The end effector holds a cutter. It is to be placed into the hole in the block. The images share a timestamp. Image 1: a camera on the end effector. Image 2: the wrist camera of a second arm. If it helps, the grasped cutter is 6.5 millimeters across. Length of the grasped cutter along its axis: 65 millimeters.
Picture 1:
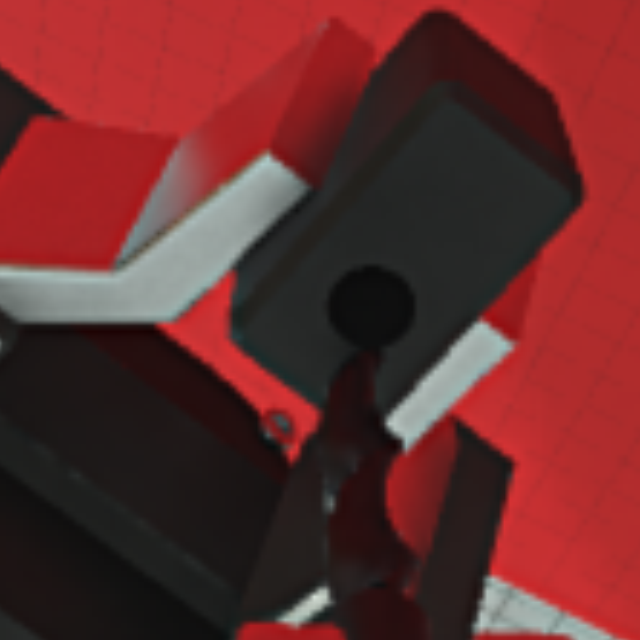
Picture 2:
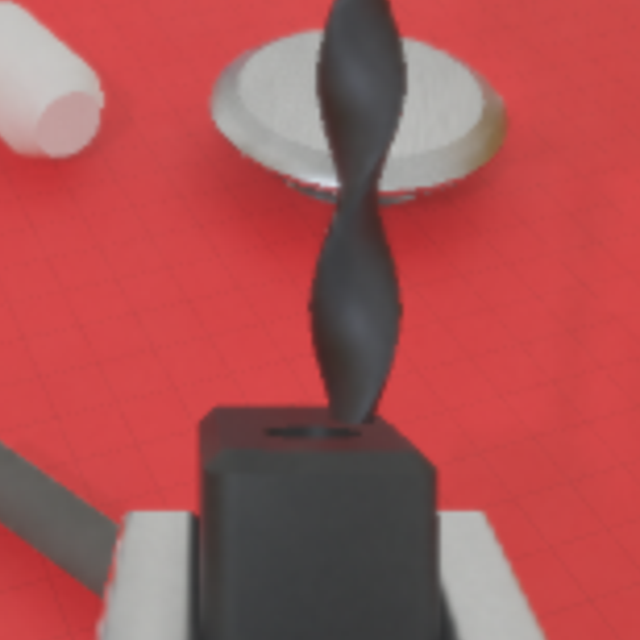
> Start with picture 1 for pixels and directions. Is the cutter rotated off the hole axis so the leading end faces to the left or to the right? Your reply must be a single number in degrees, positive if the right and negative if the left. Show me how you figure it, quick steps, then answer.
Leading end at (354, 375)
30 mm back along its center line: (373, 577)
If it were straight, that would be at (355, 575)
The difference has a component of 18.1 px to the right
At about 15.17 px/mm, that's 18.1 / 15.17 = 1.2 mm
Its back end leans asin(1.2 / 30) = 2° that way, so its leading end points to the left
Answer: -2
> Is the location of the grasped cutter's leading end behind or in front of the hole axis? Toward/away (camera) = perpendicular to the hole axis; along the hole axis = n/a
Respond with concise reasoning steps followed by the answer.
Picture 1: leading end at (354, 375), hole at (371, 307)
Picture 2: leading end at (352, 419), hole at (312, 432)
Let g be the gap along the axis, d the offset away from picture 1's camera, and s the offset to the right in picture 1
s ≈ -1.4 mm
In picture 1 it looks 5.4 mm out along the axis: 0.4 g + 0.92 d + 0.01 s = 5.4
In picture 2 it looks 0.9 mm out along the axis: 0.99 g - 0.09 d + 0.09 s = 0.9
Solving: g = 1.5 mm, d = 5.2 mm
Answer: Behind
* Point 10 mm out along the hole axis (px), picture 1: (372, 361)
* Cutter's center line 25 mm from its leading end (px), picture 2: (362, 60)
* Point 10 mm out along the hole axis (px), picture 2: (312, 292)
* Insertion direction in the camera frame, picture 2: [-0.01, 0.99, -0.11]
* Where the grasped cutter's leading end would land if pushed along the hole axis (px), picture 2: (352, 441)
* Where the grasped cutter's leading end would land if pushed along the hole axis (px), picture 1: (354, 367)
